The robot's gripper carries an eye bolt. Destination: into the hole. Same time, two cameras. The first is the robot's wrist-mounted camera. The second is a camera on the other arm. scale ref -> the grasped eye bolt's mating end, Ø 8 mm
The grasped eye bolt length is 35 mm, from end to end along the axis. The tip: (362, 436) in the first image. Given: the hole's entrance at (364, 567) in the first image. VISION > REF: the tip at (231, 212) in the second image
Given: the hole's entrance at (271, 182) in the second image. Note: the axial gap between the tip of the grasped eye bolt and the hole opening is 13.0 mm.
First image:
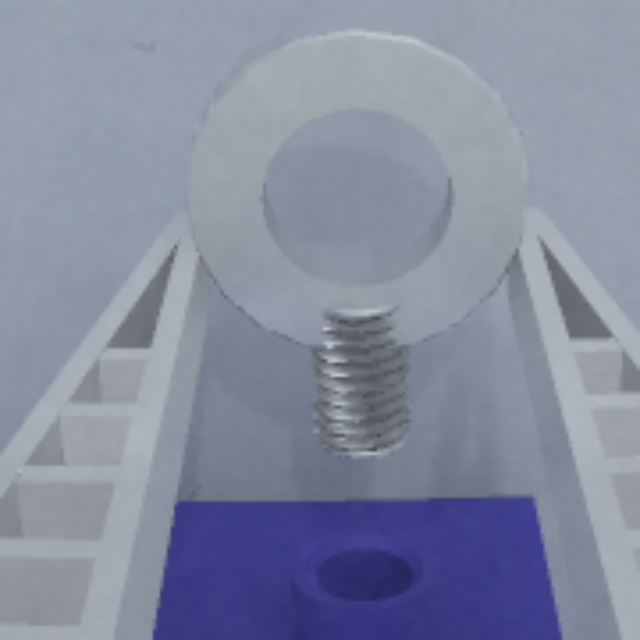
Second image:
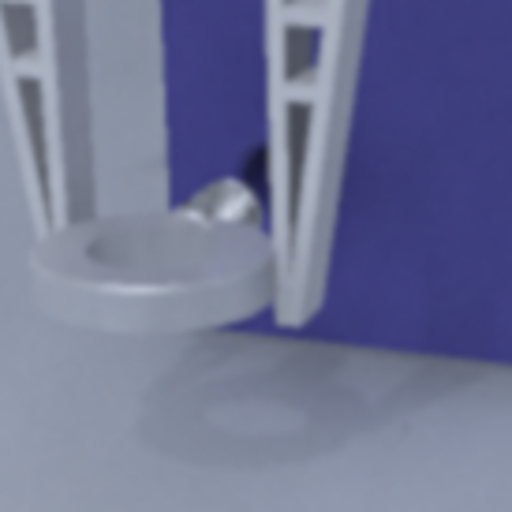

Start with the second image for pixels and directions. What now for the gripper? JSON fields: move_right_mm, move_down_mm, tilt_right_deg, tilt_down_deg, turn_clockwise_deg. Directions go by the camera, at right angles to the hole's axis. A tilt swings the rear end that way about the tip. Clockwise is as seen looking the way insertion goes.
{"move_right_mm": 0.0, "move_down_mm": 0.0, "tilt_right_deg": 0, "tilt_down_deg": 0, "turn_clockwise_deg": 0}
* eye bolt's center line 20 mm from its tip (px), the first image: (357, 209)
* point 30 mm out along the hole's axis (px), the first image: (358, 244)
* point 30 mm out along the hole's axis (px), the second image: (171, 256)
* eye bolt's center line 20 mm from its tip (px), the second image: (160, 265)
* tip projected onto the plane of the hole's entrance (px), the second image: (271, 182)
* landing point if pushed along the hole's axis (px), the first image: (364, 567)
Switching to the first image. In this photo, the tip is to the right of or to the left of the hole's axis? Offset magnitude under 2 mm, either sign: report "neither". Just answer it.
neither
